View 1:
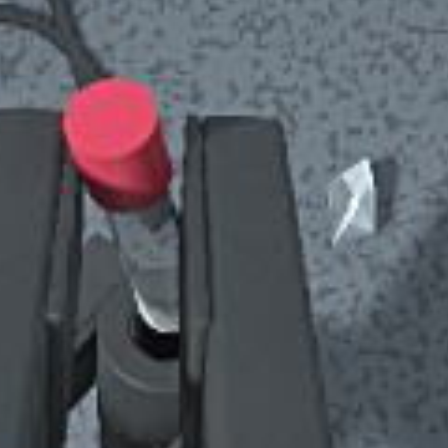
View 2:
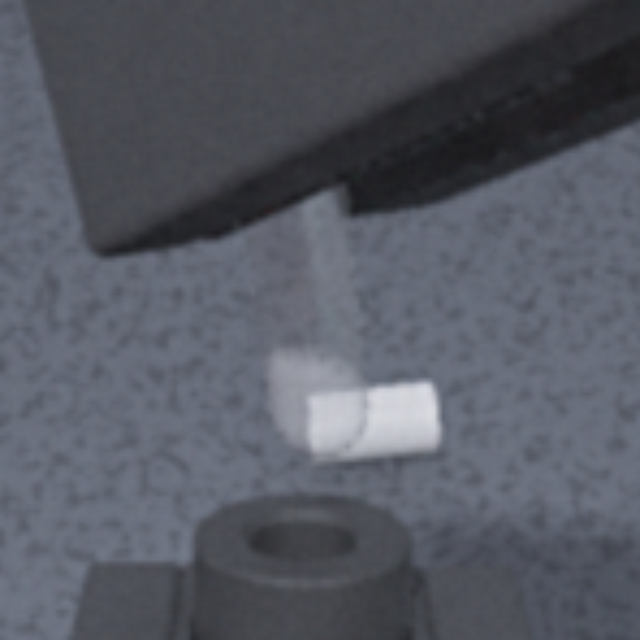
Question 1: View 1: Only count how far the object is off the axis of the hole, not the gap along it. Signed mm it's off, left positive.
-0.9 mm

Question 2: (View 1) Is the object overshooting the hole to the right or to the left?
right

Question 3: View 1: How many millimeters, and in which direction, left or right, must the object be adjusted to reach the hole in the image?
0.9 mm, left

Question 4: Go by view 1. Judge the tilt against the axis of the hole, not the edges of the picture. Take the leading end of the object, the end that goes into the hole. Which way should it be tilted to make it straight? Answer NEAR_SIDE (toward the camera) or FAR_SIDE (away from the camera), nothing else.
NEAR_SIDE

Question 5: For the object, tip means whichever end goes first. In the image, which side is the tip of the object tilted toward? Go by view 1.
Right

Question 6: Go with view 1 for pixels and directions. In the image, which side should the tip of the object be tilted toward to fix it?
Left

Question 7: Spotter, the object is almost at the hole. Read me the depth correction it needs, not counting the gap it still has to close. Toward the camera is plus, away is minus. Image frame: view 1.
-2.2 mm

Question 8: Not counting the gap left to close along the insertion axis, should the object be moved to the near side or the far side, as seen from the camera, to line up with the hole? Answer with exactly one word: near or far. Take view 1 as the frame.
far
